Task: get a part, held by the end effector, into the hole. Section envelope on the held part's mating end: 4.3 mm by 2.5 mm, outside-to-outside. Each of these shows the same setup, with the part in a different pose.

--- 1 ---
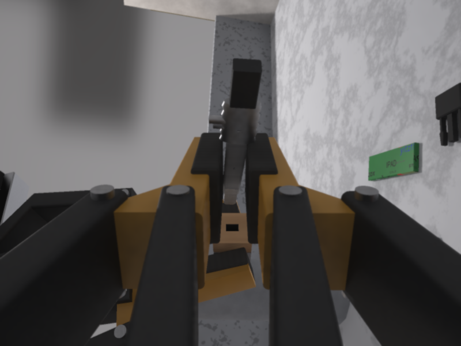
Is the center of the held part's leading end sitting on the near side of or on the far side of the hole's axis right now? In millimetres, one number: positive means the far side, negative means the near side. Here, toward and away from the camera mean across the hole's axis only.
0.5

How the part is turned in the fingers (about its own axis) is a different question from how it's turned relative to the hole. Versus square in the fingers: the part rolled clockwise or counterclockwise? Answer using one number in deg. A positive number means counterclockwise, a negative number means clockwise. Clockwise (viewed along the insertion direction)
0

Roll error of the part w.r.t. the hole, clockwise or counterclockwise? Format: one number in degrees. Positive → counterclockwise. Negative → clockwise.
0
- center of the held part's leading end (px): (229, 202)

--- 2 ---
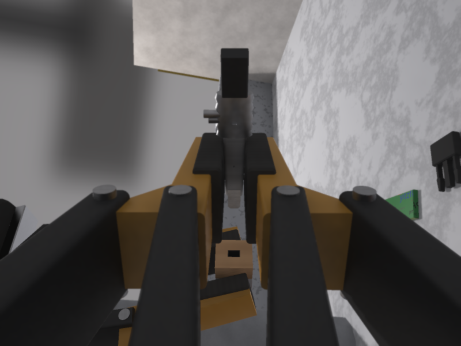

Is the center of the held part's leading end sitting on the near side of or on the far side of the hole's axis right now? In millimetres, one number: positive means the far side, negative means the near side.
0.0

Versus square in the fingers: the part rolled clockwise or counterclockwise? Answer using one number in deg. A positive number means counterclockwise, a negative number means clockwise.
0

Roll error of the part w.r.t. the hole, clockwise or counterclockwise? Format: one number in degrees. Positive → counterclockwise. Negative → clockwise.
0
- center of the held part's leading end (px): (234, 206)

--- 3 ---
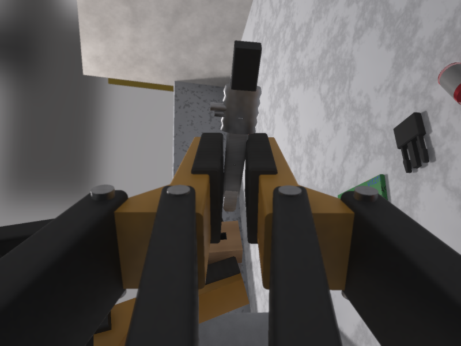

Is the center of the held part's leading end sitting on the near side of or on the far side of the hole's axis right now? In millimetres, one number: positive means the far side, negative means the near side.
3.1

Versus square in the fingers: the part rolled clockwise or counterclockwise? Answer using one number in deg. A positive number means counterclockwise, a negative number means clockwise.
0

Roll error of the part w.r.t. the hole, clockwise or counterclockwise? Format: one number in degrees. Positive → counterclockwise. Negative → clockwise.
-7
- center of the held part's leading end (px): (229, 209)

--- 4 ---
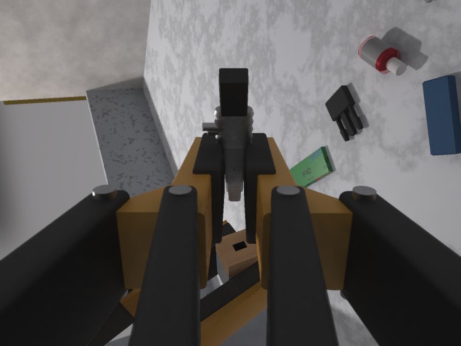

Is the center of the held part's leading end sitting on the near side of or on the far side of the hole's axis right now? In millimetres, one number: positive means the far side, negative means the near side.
6.1

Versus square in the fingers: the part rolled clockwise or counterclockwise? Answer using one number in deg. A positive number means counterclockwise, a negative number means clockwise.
0

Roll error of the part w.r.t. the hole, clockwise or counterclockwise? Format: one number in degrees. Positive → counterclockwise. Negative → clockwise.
-24
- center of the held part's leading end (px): (234, 199)

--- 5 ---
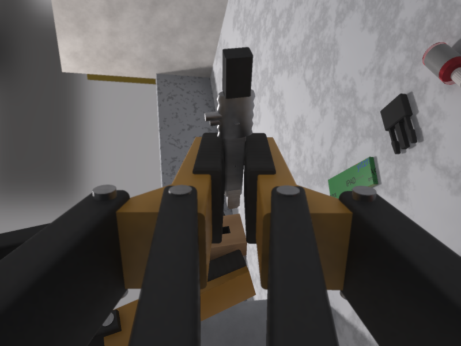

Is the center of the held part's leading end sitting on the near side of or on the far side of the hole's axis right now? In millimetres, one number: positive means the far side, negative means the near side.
3.7

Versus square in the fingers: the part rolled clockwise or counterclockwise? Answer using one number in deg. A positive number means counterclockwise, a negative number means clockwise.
12

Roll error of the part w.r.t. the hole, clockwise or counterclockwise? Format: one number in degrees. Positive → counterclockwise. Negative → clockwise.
1
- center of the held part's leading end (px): (232, 206)

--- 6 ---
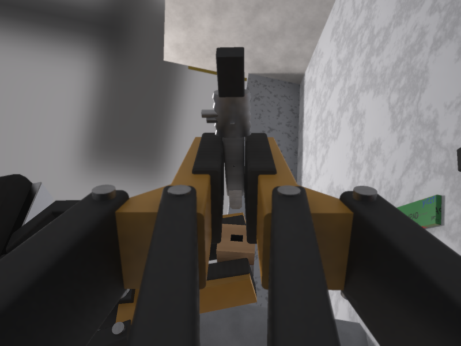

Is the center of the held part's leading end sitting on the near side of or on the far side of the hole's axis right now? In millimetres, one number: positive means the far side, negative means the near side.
-3.9

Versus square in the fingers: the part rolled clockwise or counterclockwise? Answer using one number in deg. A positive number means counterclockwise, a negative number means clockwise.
-1

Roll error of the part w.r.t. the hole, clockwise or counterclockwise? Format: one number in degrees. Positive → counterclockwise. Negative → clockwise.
4
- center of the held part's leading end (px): (236, 207)

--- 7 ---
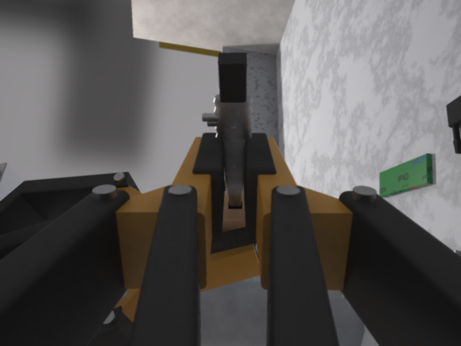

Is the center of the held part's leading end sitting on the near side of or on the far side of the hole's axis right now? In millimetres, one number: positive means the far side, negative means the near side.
0.0

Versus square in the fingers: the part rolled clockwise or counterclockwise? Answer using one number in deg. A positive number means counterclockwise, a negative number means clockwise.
0

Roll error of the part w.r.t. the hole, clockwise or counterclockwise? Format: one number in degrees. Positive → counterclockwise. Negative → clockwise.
0
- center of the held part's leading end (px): (235, 205)

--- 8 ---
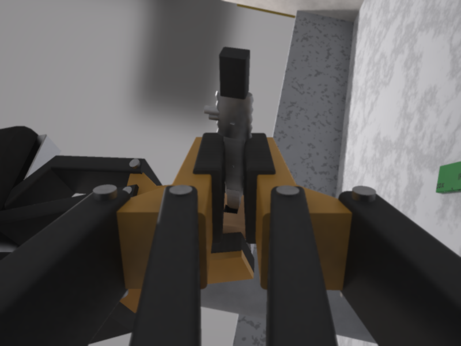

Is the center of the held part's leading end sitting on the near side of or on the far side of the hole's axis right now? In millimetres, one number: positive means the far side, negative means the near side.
-0.1

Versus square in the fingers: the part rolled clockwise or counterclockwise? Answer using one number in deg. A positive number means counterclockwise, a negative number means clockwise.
-14

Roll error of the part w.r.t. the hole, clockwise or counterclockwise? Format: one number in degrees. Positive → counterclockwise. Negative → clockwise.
-3
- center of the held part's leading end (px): (234, 206)
